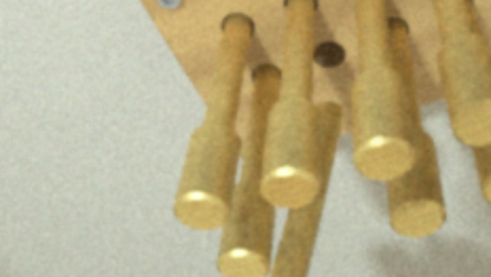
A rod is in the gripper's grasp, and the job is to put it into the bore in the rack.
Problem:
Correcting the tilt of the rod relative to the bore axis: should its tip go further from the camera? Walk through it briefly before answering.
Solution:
If it were straight, the rod would be seen about 39° from end-on
It's seen about 48° from end-on
Its tail end leans 48 - 39 = 9° further from the camera, so its tip points nearer to the camera
=> yes

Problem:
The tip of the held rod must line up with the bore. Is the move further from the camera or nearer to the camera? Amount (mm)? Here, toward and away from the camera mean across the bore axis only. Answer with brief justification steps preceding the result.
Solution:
Tip at (329, 111), bore at (329, 54)
Gap along the axis ≈ 15.9 mm
Pushed straight in, it lands at (329, 51)
Its miss has a component of 3.9 px nearer to the camera
Scale that way ≈ 4.93 px/mm
Offset = 3.9 / 4.93 = 0.8 mm
=> 0.8 mm further

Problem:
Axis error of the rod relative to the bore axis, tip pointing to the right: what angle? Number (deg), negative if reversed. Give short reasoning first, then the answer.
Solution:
Tip at (329, 111)
20 mm back along its center line: (303, 220)
If it were straight, that would be at (329, 207)
The difference has a component of 26.0 px to the left
At about 8.07 px/mm, that's 26.0 / 8.07 = 3.2 mm
Its tail end leans asin(3.2 / 20) = 9° that way, so its tip points to the right
=> +9
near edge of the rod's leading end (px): (329, 101)
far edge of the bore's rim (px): (329, 68)
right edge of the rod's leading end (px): (344, 112)
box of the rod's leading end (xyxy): [315, 101, 344, 120]
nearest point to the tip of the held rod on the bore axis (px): (329, 115)
